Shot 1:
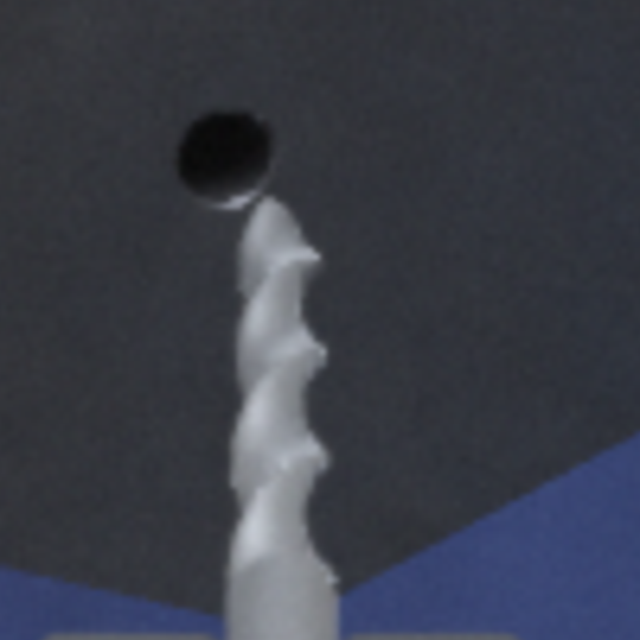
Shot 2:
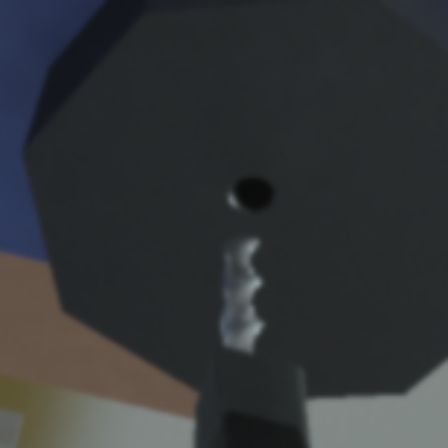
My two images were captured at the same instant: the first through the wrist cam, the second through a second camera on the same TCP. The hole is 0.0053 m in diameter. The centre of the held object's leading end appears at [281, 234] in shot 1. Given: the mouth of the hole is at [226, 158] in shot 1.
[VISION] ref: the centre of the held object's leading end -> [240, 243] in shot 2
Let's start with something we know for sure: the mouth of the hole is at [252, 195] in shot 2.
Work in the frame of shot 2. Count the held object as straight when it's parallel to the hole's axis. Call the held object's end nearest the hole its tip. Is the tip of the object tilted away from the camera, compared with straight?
Yes
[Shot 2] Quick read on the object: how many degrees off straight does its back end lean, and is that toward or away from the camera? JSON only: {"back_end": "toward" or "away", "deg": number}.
{"back_end": "toward", "deg": 16.7}
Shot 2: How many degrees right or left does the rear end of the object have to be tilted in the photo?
2.4° left.
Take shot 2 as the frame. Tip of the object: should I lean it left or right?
Right.
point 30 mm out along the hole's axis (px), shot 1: [405, 369]
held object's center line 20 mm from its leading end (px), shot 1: [281, 401]
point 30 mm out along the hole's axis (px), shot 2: [239, 366]
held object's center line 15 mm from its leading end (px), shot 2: [241, 298]
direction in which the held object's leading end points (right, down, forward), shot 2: [0.00, -0.28, 0.96]
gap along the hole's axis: 9.6 mm
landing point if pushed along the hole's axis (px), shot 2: [244, 194]
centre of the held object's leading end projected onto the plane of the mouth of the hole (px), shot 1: [230, 173]
